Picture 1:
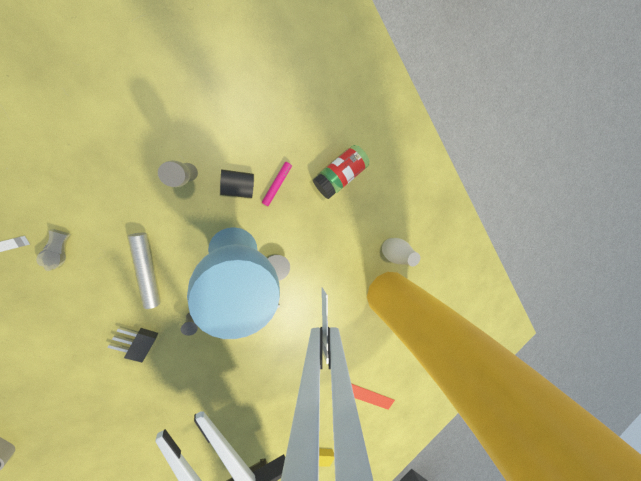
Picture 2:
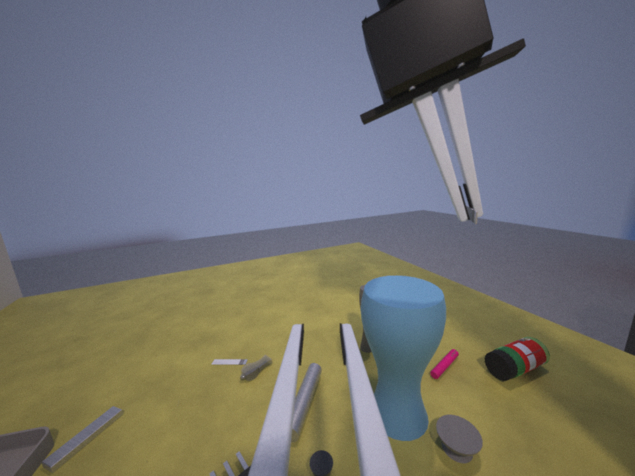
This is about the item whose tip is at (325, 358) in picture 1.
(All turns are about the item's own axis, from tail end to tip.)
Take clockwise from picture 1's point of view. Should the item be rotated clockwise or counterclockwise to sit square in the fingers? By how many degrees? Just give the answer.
17° clockwise
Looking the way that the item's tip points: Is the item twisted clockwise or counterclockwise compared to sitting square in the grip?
Counterclockwise
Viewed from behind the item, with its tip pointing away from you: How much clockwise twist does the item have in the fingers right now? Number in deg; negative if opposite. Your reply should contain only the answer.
-17
